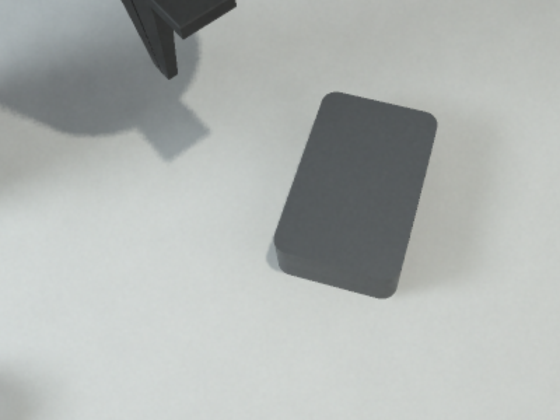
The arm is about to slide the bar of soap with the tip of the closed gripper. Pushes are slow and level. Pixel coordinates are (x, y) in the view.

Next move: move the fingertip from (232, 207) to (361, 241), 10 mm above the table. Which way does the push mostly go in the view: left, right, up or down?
right

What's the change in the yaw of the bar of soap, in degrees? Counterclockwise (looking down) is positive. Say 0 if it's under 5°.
39
